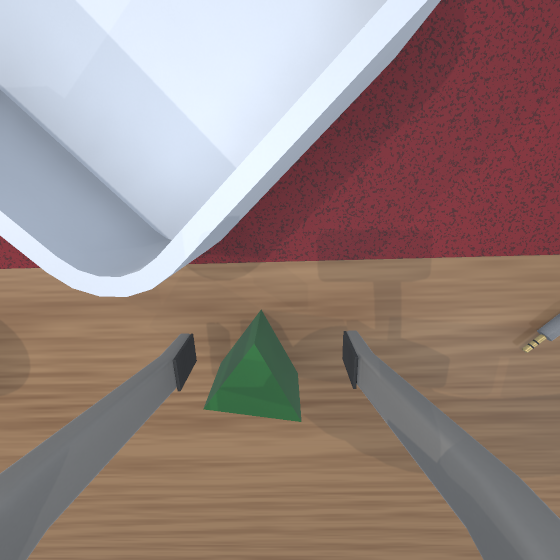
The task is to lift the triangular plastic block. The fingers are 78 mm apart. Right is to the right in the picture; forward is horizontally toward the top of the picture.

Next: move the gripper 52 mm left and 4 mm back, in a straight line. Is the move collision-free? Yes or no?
No
